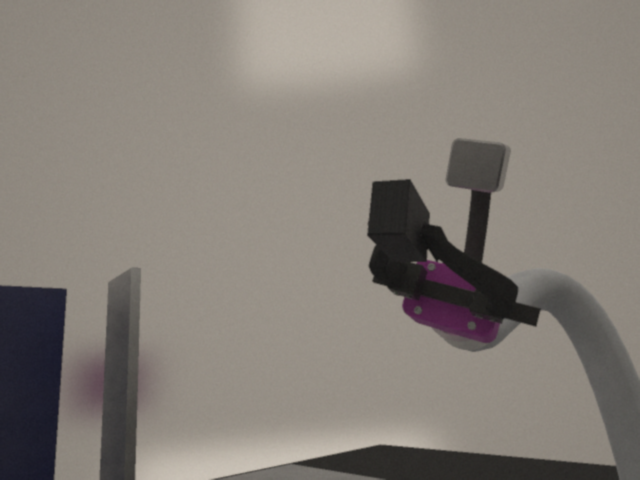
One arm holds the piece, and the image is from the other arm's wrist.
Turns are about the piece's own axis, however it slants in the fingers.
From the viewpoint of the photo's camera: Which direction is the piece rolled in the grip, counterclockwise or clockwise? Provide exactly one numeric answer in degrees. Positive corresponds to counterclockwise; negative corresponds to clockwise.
+13
